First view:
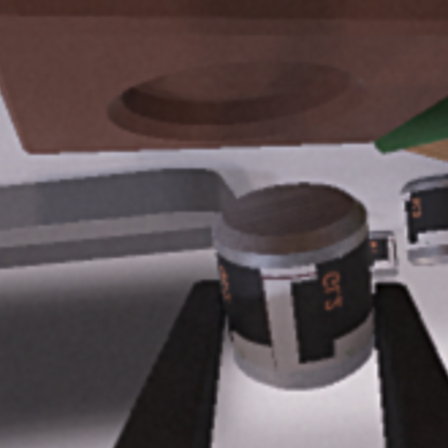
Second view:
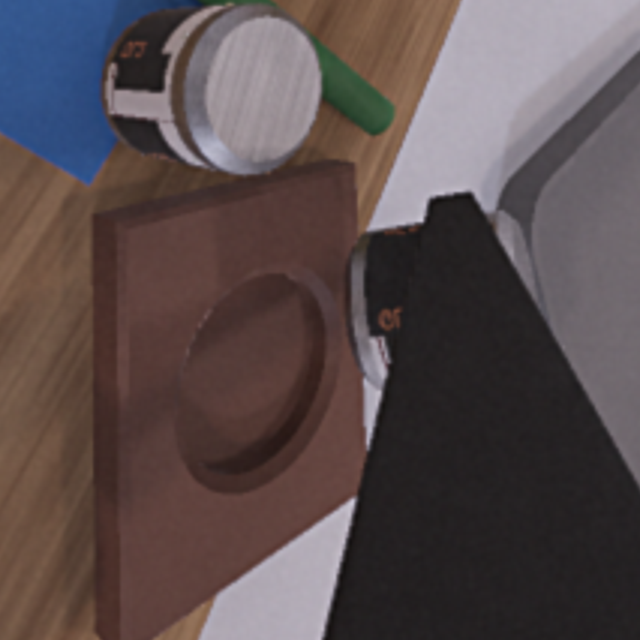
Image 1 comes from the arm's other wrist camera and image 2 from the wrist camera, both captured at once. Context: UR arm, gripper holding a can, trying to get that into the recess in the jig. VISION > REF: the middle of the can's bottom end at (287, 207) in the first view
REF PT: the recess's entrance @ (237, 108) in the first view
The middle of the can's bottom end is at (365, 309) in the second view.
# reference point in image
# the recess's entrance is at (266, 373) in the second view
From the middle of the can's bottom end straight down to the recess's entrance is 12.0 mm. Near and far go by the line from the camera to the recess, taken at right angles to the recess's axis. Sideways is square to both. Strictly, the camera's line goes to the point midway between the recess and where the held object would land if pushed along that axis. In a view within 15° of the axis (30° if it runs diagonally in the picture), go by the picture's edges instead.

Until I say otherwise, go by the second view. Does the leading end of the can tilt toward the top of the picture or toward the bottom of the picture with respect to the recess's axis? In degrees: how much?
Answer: 24° down
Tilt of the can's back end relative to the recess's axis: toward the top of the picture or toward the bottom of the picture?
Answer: up
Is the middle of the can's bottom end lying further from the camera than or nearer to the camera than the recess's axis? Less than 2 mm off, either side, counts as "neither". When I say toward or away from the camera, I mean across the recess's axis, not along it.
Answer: further
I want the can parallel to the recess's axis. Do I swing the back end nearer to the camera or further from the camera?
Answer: nearer
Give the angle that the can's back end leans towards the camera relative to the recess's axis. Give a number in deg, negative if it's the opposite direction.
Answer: -20
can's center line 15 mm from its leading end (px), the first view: (297, 290)
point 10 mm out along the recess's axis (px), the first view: (243, 181)
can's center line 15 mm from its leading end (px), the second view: (450, 297)
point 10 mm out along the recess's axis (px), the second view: (305, 392)
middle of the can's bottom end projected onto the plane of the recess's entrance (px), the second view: (317, 293)
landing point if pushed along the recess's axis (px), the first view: (280, 130)
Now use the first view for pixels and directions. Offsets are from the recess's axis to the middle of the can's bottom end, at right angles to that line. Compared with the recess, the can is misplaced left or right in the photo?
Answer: Right
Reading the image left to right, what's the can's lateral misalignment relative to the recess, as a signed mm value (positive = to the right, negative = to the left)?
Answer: +6 mm
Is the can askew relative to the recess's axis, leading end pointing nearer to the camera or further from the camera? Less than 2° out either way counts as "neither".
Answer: nearer
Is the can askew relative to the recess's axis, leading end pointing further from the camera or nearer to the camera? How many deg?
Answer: 31° nearer
